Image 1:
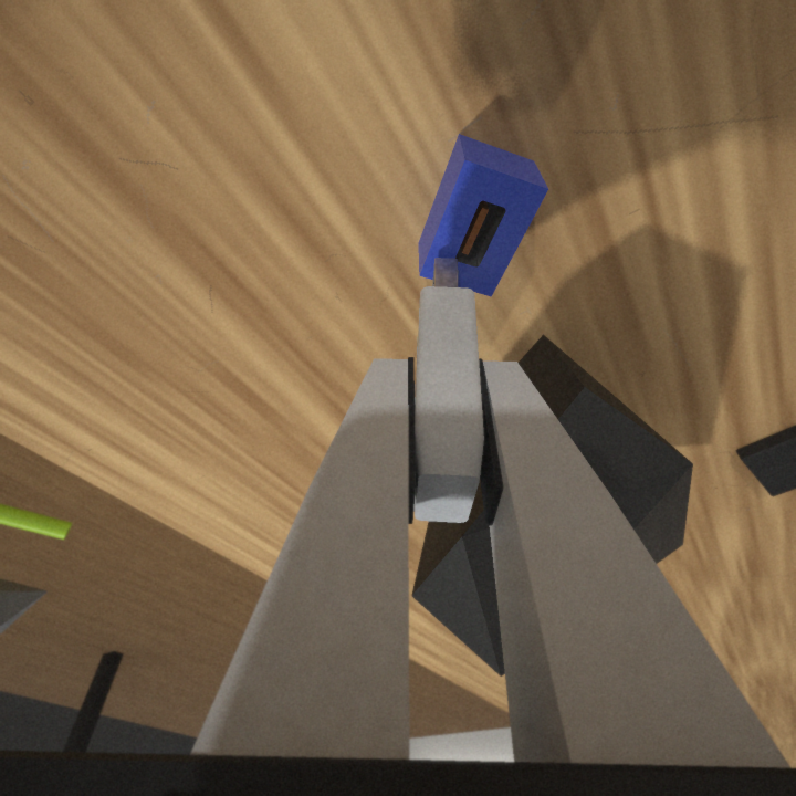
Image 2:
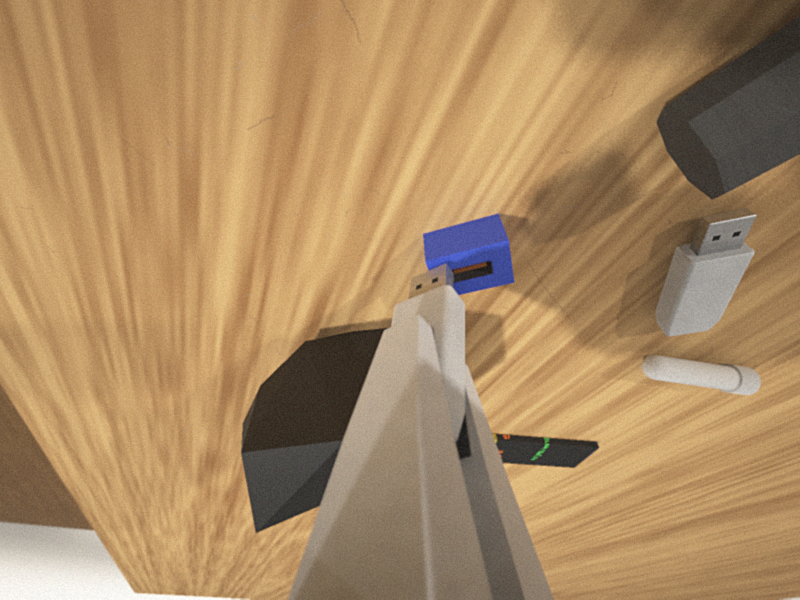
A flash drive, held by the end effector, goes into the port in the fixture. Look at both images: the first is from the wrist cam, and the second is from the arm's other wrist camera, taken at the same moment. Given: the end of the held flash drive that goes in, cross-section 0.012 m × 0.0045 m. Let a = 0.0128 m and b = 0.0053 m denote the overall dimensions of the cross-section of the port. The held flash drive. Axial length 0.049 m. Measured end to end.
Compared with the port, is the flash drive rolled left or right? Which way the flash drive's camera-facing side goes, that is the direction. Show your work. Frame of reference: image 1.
Across its leading end, its midline runs from (432, 281) to (454, 282)
Matched to the port, that would run from (433, 278) to (453, 284)
So it's rolled about 17° left
So: Left

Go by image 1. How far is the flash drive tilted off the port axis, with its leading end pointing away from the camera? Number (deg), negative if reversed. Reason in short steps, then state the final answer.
If it were straight, the flash drive would be seen about 32° from end-on
It's seen about 39° from end-on
Its tail end leans 39 - 32 = 7° away from the camera, so its leading end points towards the camera
So: -7

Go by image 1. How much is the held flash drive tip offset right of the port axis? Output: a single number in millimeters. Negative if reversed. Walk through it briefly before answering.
Leading end at (443, 281), port at (479, 235)
Gap along the axis ≈ 0.9 mm
Pushed straight in, it lands at (443, 279)
Its miss has a component of 42.4 px left
Scale that way ≈ 5.09 px/mm
Offset = 42.4 / 5.09 = 8.3 mm
So: -8.3

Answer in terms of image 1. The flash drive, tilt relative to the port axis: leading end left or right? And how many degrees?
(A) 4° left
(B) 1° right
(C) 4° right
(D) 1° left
C

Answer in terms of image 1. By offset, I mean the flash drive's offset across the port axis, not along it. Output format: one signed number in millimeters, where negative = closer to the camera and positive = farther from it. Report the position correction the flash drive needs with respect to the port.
-8.0

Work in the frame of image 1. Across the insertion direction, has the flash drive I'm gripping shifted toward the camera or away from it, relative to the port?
It has shifted away from the camera.

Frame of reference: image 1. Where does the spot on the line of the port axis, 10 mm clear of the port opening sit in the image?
(485, 261)

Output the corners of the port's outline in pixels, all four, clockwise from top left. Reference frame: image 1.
(480, 199), (507, 208), (478, 267), (454, 260)

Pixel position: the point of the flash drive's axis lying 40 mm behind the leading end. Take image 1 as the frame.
(444, 447)

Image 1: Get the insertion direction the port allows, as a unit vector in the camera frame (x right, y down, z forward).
[0.02, -0.71, 0.71]

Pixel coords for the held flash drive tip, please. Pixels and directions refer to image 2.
(432, 275)

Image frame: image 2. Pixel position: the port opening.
(471, 272)

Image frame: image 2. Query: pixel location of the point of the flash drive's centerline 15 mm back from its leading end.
(428, 312)

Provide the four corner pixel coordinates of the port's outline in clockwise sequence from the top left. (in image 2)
(447, 270), (491, 260), (494, 273), (451, 283)

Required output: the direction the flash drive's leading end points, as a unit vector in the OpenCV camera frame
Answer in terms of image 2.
[0.13, -0.71, 0.69]

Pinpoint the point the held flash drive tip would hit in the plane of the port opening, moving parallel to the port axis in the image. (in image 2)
(432, 273)

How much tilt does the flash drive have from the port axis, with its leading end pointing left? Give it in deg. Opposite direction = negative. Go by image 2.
-8

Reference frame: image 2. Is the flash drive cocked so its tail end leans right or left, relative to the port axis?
Left

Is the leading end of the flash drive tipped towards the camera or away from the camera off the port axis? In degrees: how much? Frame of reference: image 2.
Towards, 1°
